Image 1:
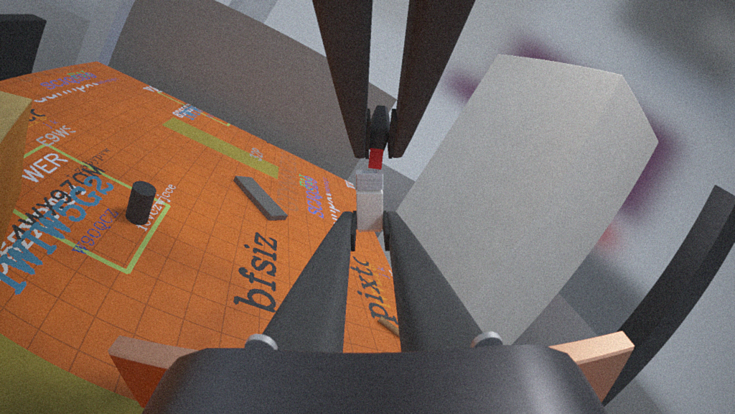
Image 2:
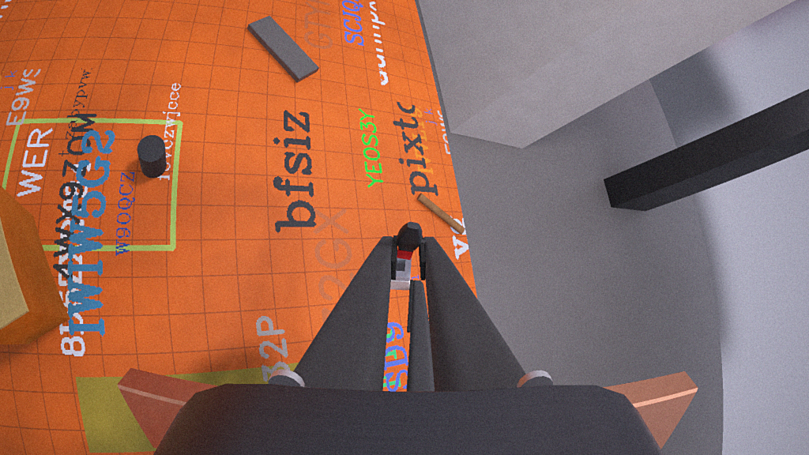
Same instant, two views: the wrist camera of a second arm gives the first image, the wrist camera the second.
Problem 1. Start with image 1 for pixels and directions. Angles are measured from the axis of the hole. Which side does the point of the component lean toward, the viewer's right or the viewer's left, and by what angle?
The viewer's left, 6°
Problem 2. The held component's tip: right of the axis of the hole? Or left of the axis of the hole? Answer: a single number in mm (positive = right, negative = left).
+2.2
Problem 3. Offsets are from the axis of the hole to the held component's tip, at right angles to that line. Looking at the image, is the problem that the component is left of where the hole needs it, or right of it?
It's right of it.
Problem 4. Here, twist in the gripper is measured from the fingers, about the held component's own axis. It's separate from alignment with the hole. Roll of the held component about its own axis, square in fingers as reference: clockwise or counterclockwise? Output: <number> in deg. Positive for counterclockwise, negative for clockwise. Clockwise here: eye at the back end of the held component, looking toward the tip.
-7
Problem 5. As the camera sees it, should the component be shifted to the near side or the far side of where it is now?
the near side
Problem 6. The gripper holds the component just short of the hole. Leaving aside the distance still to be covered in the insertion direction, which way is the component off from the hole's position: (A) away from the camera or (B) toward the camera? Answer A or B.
A
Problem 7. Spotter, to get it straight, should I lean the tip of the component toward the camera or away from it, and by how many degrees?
Away from the camera, 4°
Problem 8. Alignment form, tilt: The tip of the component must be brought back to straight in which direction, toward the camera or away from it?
The tip must be brought back 4° away from the camera.
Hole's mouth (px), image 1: [369, 171]
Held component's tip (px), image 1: [374, 168]
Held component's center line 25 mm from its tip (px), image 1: [381, 106]
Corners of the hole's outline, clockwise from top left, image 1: [361, 170], [376, 170], [377, 172], [361, 173]
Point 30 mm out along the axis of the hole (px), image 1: [369, 94]
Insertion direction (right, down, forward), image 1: [0.00, 0.95, 0.30]
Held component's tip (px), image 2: [403, 254]
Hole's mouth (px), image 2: [397, 265]
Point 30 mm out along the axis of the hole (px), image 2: [396, 236]
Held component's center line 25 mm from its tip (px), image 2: [413, 225]
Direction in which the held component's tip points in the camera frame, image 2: [-0.12, 0.43, 0.89]
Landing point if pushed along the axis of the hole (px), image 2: [403, 254]
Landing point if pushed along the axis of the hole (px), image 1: [374, 169]
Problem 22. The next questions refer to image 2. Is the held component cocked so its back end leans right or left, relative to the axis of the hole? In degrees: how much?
Right, 7 degrees
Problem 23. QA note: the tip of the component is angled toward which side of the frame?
Left
